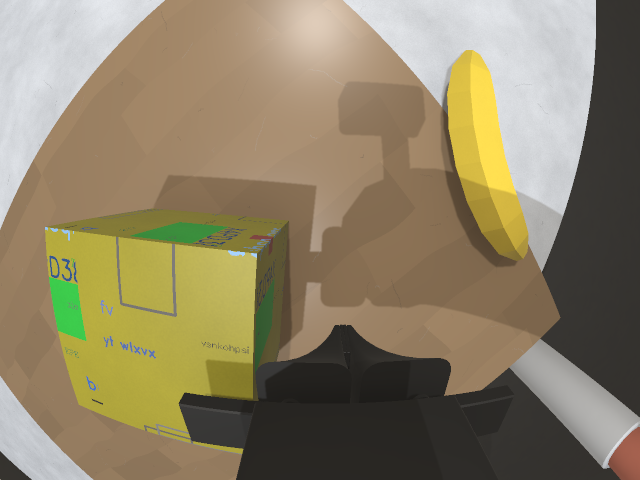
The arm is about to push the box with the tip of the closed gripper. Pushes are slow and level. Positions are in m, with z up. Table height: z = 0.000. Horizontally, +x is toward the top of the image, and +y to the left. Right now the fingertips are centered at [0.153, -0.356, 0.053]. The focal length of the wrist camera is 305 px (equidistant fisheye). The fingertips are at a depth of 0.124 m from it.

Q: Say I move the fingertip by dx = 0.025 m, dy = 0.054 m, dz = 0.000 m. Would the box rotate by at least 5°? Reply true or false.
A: true

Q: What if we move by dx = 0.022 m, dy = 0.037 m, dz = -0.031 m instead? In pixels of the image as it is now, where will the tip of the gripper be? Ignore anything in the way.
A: [265, 269]

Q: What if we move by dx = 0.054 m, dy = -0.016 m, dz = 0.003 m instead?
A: [388, 211]

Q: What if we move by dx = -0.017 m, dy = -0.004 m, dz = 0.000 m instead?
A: [350, 371]

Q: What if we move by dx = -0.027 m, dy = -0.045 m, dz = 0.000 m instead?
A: [433, 382]
